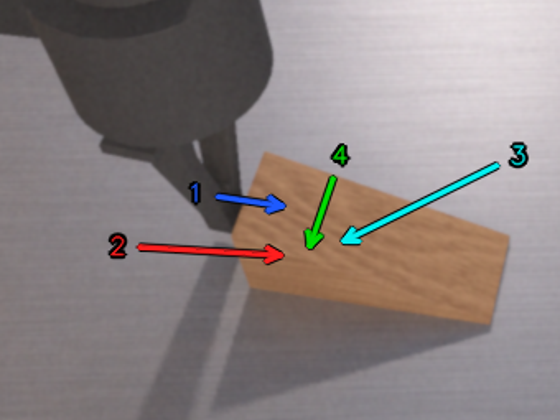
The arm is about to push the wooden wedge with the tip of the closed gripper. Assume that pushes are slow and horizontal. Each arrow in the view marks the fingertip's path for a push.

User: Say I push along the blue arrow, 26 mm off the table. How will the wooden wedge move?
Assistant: It slides along with almost no turn.
